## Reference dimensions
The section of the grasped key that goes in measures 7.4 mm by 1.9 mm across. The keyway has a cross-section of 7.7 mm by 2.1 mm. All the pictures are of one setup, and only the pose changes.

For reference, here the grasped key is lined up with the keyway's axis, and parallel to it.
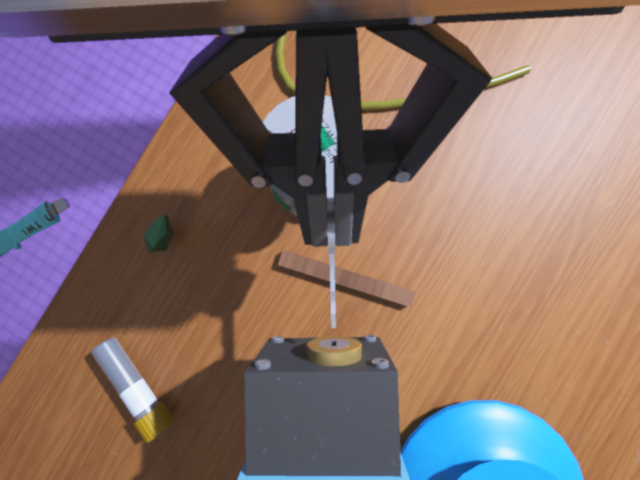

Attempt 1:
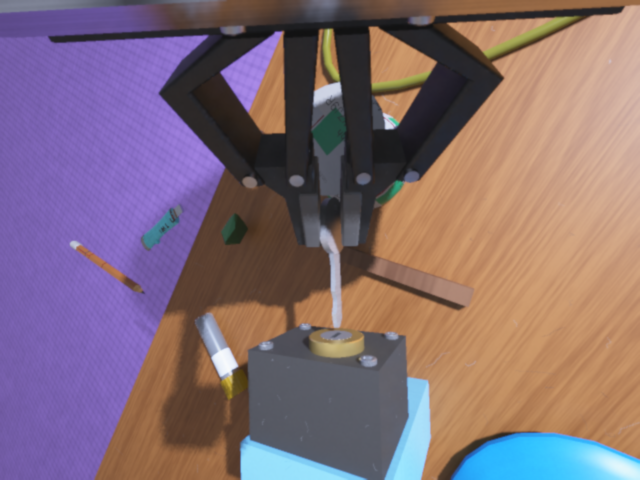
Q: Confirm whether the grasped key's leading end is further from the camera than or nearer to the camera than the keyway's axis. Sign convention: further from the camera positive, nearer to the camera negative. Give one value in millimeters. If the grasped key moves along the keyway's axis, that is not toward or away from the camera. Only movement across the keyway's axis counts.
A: 2.2
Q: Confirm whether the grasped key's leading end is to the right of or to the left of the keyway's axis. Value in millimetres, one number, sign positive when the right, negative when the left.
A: 0.5
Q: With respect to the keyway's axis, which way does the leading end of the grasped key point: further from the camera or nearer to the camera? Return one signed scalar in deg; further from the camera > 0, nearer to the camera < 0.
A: 1
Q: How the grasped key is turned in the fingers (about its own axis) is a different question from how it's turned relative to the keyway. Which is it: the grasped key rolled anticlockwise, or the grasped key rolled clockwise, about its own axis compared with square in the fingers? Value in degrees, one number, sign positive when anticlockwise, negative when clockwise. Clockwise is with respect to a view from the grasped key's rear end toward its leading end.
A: -23
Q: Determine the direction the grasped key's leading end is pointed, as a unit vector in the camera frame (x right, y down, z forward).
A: [0.04, 1.00, -0.01]
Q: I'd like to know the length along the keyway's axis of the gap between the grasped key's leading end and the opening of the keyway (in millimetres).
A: 2.9
